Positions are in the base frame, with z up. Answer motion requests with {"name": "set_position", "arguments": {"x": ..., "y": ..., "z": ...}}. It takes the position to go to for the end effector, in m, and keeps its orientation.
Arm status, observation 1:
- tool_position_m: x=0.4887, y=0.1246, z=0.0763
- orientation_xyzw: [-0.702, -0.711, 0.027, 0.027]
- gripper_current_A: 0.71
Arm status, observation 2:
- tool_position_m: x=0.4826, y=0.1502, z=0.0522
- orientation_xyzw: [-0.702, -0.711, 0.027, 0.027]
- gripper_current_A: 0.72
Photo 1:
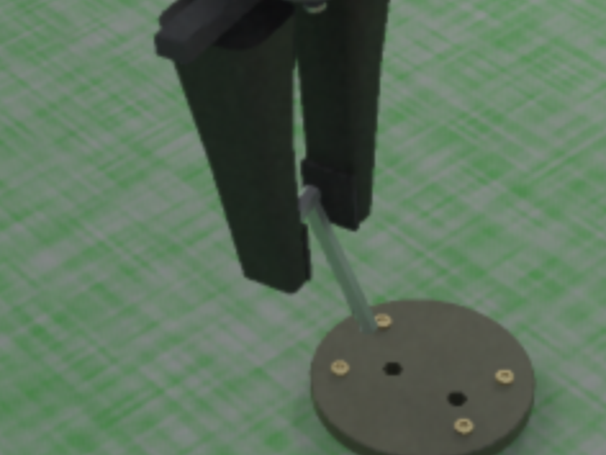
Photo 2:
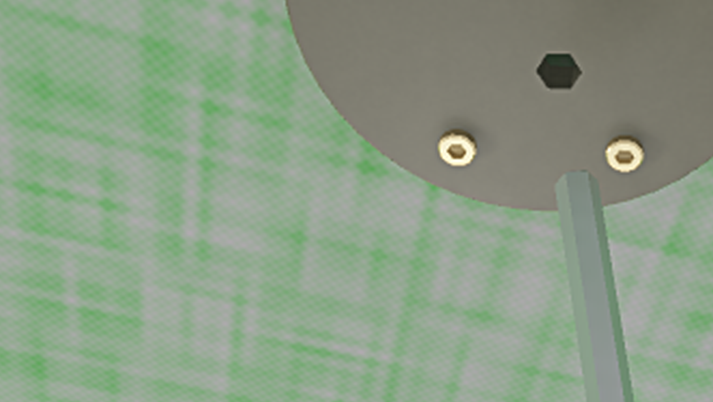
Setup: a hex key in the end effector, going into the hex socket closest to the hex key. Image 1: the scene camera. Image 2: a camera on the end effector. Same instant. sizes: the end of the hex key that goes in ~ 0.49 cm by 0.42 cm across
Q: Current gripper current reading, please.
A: 0.72 A
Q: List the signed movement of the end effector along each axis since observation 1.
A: x=-0.0061, y=0.0256, z=-0.0241
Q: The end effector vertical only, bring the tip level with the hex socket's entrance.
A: {"name": "set_position", "arguments": {"x": 0.4826, "y": 0.1502, "z": 0.0391}}
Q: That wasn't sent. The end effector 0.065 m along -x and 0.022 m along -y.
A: {"name": "set_position", "arguments": {"x": 0.4176, "y": 0.1282, "z": 0.0522}}
